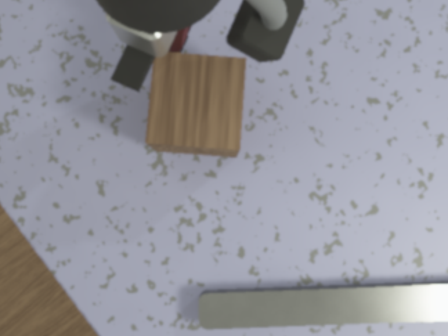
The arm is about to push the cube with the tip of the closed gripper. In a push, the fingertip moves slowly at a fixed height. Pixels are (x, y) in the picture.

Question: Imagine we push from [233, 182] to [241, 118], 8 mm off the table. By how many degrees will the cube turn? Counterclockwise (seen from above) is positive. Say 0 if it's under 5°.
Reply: 44
